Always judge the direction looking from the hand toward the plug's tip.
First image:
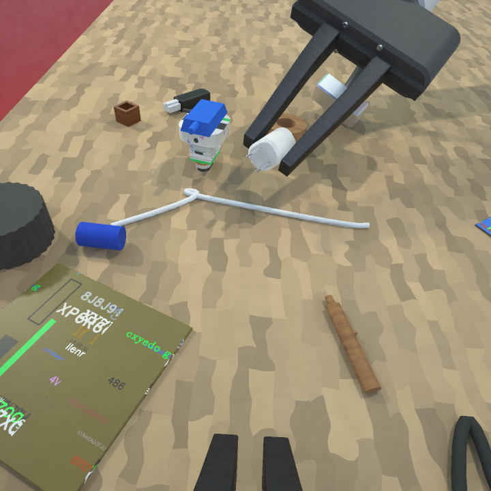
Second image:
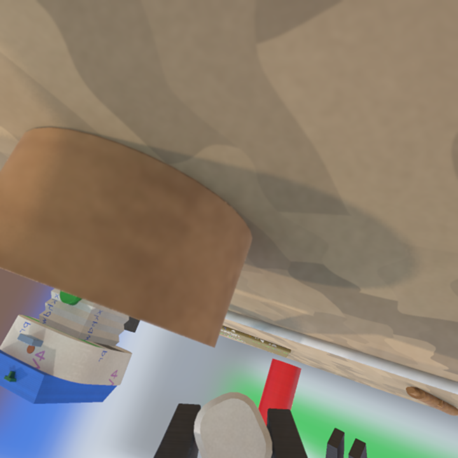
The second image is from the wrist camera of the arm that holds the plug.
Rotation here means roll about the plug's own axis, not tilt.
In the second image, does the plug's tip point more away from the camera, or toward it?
Away

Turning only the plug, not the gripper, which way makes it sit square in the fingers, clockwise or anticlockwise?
Clockwise

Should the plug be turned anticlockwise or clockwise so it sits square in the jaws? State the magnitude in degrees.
Clockwise, 28°
